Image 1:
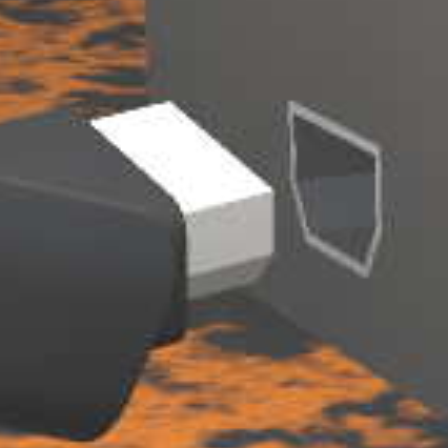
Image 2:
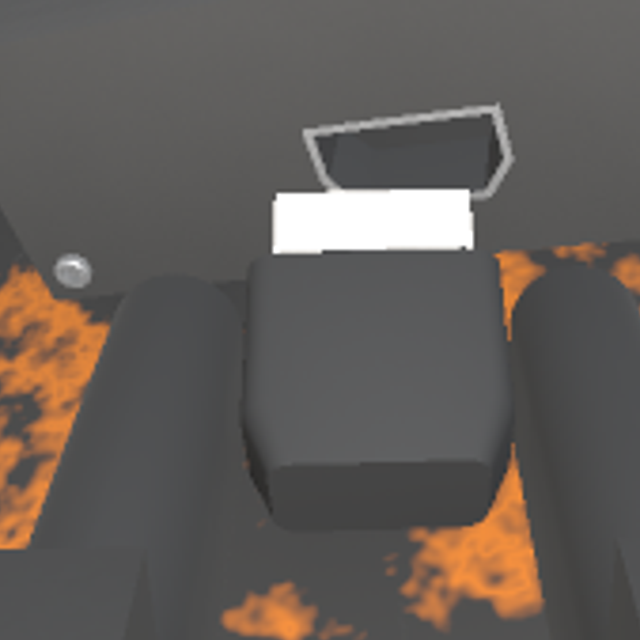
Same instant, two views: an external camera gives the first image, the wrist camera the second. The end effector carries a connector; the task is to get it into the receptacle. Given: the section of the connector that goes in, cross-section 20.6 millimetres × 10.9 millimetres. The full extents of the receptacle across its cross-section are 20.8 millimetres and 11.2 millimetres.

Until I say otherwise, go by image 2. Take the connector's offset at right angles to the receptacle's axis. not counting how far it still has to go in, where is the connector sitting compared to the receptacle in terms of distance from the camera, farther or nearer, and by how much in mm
farther, 1.4 mm
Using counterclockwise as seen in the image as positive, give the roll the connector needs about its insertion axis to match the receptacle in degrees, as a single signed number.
14
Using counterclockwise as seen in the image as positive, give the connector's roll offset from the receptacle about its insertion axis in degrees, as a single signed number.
-14
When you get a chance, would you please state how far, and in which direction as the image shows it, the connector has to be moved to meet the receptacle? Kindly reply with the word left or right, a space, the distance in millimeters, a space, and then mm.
right 3.2 mm
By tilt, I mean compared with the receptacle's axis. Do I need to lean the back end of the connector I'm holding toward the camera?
Yes.
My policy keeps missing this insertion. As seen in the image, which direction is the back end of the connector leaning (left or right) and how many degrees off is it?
Right, 8 degrees
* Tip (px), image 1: (223, 196)
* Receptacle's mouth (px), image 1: (334, 191)
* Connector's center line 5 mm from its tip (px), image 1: (176, 208)
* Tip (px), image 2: (373, 224)
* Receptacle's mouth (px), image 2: (412, 161)
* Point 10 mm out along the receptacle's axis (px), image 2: (403, 220)
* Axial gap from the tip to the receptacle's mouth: 10.0 mm
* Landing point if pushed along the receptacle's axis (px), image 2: (383, 166)
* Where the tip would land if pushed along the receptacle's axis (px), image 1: (321, 185)
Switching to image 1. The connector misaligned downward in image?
No
